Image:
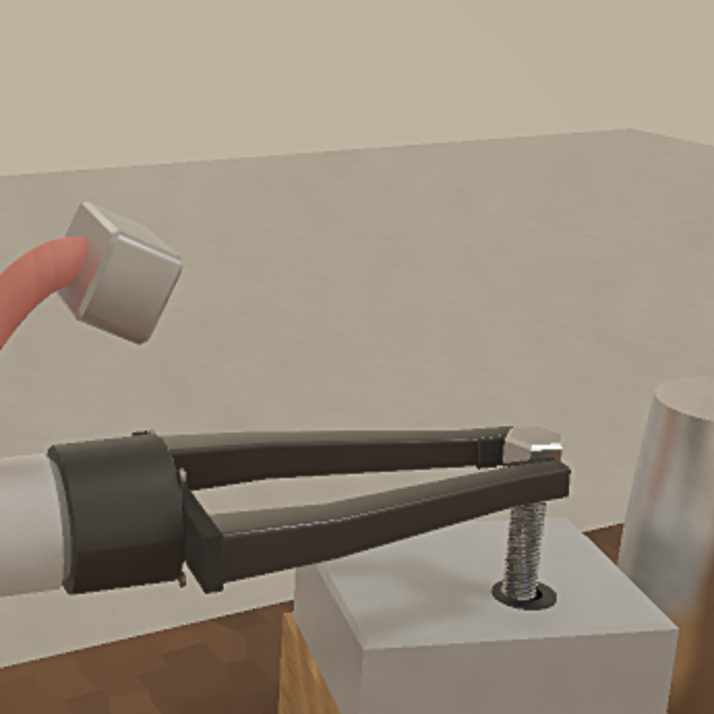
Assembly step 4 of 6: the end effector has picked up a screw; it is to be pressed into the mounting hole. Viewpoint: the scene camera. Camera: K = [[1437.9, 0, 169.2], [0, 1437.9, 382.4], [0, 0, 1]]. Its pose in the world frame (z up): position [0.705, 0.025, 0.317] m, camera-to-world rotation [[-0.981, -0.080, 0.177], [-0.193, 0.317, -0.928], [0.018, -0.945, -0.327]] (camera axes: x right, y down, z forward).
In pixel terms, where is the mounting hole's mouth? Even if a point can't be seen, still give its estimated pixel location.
(524, 592)
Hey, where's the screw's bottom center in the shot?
(518, 593)
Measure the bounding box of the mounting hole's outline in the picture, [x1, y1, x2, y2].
[505, 584, 542, 601]
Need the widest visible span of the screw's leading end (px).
34
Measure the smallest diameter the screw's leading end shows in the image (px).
15
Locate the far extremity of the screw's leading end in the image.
(519, 585)
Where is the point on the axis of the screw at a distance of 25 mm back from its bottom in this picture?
(525, 527)
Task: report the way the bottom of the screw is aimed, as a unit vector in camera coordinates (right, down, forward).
[-0.02, 0.94, 0.33]
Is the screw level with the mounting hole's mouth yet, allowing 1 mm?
Yes
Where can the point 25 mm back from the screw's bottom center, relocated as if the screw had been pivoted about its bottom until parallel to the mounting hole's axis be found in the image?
(525, 527)
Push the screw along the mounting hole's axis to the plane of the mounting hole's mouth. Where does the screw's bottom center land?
(518, 593)
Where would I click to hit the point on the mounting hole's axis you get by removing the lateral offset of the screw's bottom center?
(524, 592)
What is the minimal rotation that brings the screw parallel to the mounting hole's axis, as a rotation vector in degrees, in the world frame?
[0, 0, 0]
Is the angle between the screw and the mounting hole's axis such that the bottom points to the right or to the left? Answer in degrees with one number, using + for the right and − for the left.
0
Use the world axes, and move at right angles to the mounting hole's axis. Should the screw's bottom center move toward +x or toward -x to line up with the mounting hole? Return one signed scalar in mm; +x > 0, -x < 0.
-1.9
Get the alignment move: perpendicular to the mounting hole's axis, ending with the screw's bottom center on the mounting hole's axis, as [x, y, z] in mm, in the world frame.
[-1.9, -1.0, 0.0]
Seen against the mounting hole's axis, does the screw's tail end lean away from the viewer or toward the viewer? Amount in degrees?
0°
